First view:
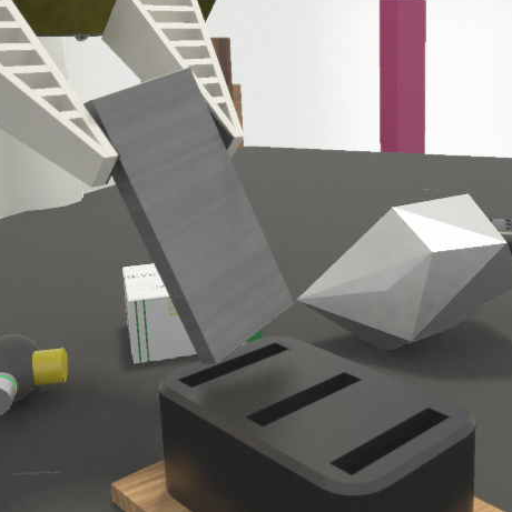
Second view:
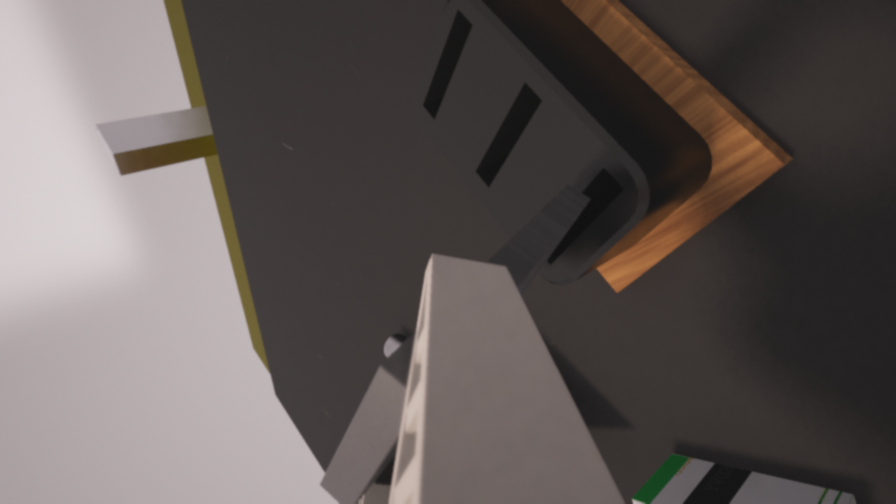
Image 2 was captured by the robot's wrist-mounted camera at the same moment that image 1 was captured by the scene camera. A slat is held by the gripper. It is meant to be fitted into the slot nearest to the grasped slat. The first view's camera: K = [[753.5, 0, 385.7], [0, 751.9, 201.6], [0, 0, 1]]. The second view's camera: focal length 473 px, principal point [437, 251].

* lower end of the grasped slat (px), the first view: [250, 333]
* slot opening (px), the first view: [236, 363]
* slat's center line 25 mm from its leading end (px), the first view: [216, 258]
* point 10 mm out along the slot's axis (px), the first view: [234, 332]
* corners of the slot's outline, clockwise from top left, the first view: [177, 379], [274, 342], [290, 349], [191, 387]
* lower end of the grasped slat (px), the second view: [544, 241]
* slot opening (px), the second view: [574, 221]
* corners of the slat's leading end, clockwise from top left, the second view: [567, 183], [590, 198], [524, 291], [505, 278]
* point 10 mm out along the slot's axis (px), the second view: [550, 232]
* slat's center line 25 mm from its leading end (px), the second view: [508, 282]
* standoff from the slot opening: 8.0 mm
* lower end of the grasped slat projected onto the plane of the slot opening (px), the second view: [563, 232]
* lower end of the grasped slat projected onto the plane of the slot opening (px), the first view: [251, 357]

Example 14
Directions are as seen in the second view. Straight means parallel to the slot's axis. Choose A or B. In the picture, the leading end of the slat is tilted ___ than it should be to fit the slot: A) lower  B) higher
B

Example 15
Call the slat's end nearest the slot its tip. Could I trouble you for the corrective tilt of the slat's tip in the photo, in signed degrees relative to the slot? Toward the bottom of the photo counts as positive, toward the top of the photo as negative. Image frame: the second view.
+10.7°

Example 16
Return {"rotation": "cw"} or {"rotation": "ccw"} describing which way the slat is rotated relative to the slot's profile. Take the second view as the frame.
{"rotation": "ccw"}

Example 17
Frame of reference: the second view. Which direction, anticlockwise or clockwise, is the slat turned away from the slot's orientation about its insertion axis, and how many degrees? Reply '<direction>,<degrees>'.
anticlockwise,7.9

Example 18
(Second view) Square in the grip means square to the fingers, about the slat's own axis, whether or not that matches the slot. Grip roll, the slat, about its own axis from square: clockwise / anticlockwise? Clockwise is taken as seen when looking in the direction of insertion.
clockwise

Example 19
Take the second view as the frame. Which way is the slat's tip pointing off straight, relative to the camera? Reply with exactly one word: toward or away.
away

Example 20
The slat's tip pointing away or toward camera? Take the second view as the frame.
away

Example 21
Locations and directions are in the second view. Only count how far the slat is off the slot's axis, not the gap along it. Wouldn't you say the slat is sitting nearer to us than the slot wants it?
No

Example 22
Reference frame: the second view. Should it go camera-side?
Yes.

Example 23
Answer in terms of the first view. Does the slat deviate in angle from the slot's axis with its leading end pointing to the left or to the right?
right

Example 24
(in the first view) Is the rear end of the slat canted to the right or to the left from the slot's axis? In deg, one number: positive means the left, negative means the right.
20.6

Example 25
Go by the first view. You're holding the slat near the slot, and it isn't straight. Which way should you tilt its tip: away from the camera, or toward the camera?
away

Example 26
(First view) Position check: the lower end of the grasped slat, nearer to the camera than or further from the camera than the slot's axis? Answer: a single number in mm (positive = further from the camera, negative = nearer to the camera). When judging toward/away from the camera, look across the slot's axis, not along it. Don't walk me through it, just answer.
3.1
